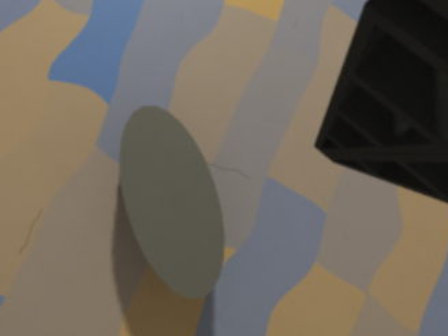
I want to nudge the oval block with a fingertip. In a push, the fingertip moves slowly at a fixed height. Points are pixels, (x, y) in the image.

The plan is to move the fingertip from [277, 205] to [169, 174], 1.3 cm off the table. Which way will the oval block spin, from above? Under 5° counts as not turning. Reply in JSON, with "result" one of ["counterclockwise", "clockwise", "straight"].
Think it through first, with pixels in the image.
In the image, it goes mostly left.
The center of mass is at [168, 196].
The push's line passes above the center of mass.
Pushing left, above the center of mass, turns it counterclockwise.
Answer: {"result": "counterclockwise"}
